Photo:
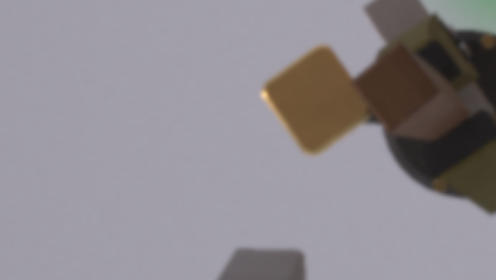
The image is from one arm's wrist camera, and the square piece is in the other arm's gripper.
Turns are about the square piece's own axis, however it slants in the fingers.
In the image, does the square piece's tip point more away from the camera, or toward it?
Toward
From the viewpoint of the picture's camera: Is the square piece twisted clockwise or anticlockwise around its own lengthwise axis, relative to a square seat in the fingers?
Anticlockwise
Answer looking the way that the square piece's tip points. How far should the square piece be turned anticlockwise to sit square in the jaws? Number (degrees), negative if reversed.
5.2
